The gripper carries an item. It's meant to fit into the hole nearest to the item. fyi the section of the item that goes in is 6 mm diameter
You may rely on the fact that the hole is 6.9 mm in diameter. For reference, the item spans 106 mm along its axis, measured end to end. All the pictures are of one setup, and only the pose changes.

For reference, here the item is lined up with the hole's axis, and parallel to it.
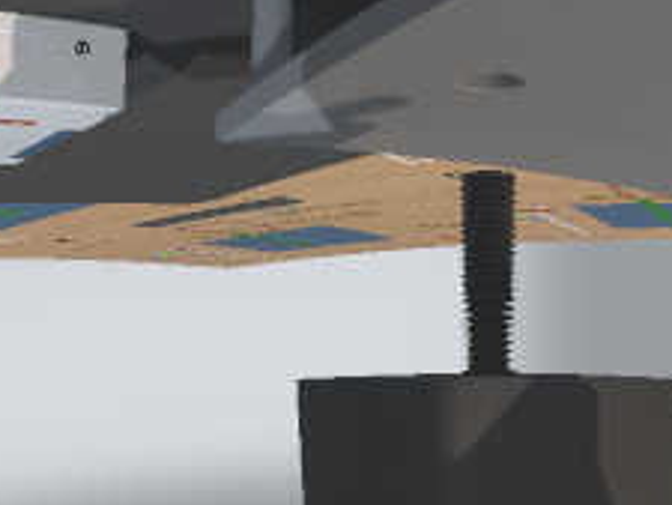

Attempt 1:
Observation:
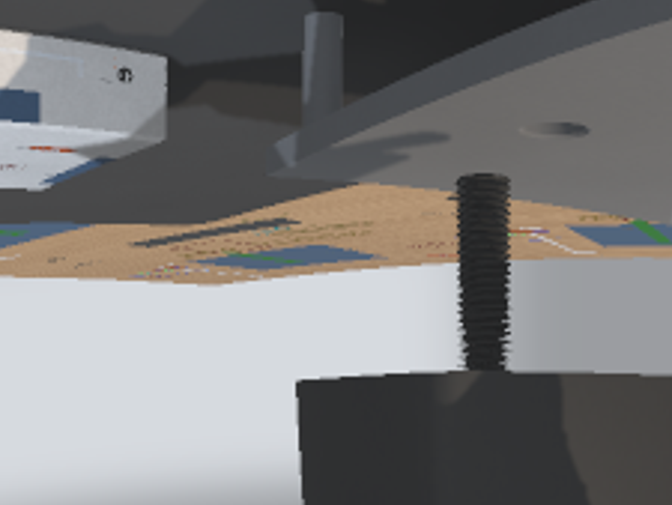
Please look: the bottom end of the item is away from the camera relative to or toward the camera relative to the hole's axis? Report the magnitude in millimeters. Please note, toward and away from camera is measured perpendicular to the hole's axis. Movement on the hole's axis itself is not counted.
1 mm toward
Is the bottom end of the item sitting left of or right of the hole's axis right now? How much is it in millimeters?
8 mm left
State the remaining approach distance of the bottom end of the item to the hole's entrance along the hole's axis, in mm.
6 mm
